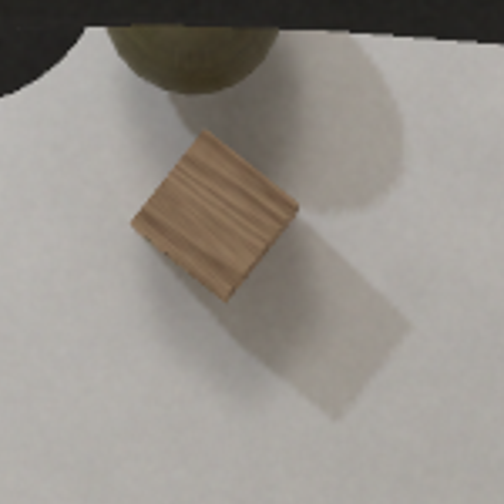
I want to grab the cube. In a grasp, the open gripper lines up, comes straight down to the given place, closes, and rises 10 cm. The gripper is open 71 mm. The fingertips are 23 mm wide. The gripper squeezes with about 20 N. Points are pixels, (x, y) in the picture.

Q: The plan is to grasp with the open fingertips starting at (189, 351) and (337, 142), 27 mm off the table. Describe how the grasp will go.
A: It's held firmly, and lifts cleanly.
